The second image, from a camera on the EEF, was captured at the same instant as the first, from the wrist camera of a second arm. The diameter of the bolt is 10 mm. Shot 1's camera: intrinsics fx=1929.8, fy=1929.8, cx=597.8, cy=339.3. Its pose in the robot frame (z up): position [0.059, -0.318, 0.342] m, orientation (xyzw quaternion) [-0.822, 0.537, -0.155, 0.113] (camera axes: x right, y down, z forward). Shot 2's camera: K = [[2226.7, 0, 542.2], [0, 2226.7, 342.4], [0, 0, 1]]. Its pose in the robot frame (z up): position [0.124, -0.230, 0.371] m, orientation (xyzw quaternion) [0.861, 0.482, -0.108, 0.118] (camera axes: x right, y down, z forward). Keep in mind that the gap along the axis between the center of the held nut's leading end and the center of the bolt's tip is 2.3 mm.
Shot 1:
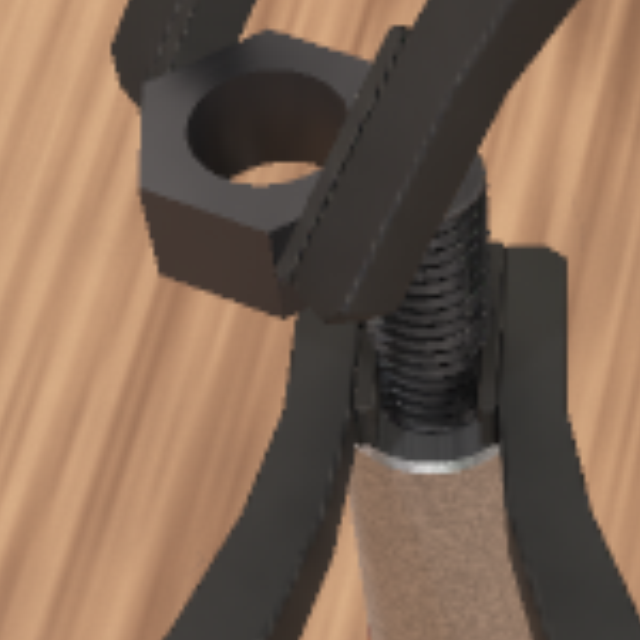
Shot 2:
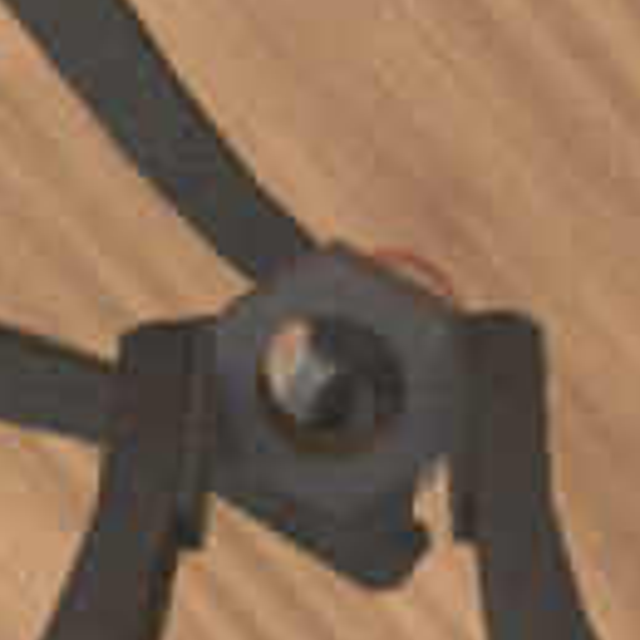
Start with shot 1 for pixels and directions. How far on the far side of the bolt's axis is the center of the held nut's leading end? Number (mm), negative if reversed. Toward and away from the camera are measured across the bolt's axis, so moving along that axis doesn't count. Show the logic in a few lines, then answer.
Shot 1: leading end at (283, 217), bolt at (416, 171)
Shot 2: leading end at (339, 363), bolt at (349, 497)
Let g be the gap along the axis, d the offset away from shot 1's camera, and s the offset to the right in shot 1
s ≈ -9.4 mm
In shot 1 it looks -2.3 mm out along the axis: 0.7 g + 0.71 d + 0.04 s = -2.3
In shot 2 it looks -2.8 mm across the axis (right is positive): 0.97 d - 0.23 s = -2.8
Solving: g = 2.4 mm, d = -5.1 mm
Final answer: -5.1

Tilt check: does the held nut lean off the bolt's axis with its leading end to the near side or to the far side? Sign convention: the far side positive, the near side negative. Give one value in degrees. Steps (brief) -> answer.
Leading end at (283, 217)
10 mm back along its center line: (265, 108)
If it were straight, that would be at (265, 108)
The difference has a component of 0.0 px to the far side
At about 11.02 px/mm, that's 0.0 / 11.02 = 0.0 mm
Its back end leans asin(0.0 / 10) = 0° that way
Final answer: 0

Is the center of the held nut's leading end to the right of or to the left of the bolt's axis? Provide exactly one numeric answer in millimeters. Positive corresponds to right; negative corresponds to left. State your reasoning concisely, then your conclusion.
Leading end at (283, 217), bolt at (416, 171)
Gap along the axis ≈ 2.3 mm
Pushed straight on, it lands at (286, 239)
Its miss has a component of 137.1 px left
Scale that way ≈ 14.61 px/mm
Offset = 137.1 / 14.61 = 9.4 mm
Final answer: -9.4
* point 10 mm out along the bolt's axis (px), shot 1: (408, 65)
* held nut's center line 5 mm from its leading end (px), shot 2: (335, 378)
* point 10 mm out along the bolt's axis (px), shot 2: (340, 535)
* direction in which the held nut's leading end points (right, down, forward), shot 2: [-0.03, -0.20, 0.98]
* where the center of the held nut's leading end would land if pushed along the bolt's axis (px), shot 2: (341, 357)
